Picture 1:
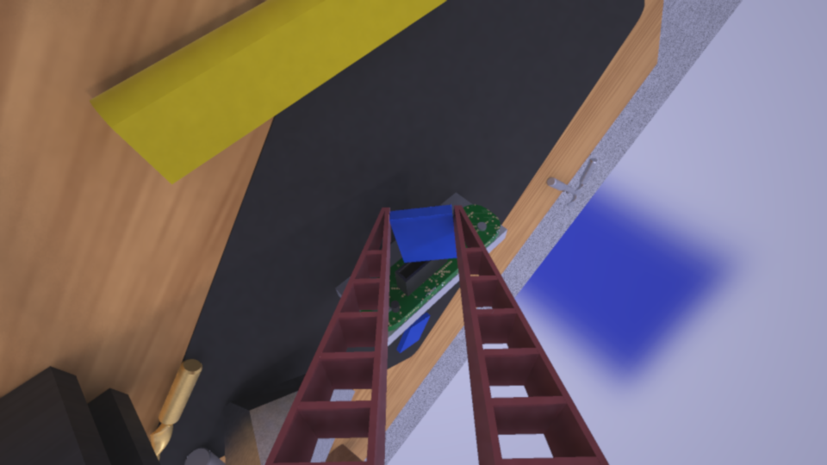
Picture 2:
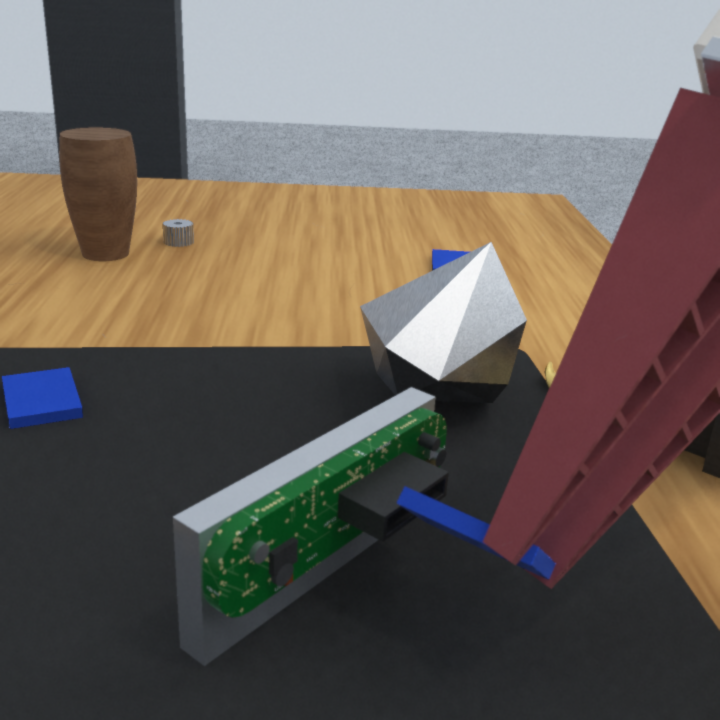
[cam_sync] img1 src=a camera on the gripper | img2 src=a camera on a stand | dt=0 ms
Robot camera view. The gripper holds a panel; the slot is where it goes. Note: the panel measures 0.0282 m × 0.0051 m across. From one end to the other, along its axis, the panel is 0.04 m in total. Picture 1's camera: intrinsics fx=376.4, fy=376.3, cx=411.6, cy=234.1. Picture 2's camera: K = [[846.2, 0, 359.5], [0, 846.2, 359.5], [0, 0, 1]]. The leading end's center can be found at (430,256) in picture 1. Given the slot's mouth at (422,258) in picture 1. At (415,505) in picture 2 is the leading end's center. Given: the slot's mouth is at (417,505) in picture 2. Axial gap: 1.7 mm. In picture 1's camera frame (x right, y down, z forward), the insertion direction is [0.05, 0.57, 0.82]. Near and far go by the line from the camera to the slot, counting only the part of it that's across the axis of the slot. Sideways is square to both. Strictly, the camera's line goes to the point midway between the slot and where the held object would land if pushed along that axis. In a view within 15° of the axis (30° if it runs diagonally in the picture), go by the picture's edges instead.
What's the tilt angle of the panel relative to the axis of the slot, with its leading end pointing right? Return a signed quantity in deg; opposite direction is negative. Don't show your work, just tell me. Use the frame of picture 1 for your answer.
6
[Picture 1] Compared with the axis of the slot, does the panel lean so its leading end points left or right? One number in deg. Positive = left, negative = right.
-6
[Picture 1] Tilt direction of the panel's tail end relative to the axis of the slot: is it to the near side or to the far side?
near side
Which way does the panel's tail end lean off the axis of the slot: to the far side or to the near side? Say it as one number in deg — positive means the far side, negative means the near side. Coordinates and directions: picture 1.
-2
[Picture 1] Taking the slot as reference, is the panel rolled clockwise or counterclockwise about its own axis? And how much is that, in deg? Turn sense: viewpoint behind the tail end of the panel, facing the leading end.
42 degrees clockwise
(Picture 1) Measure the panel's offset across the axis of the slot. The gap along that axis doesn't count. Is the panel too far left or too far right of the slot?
right
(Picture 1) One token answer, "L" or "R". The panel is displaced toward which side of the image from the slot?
R
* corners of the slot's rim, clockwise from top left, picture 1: (399,271), (437,240), (444,245), (406,278)
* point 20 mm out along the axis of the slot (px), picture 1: (421,237)
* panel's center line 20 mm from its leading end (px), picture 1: (425,236)
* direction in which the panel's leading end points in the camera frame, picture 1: [0.15, 0.54, 0.83]
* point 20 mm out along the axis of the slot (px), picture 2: (474,534)
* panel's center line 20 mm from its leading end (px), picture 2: (477,533)
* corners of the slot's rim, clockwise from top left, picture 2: (387,519), (445,478), (443,493), (386,534)
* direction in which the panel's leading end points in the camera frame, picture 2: [-0.83, -0.32, 0.47]
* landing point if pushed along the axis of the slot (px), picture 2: (410,502)
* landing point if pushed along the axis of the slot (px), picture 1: (430,257)
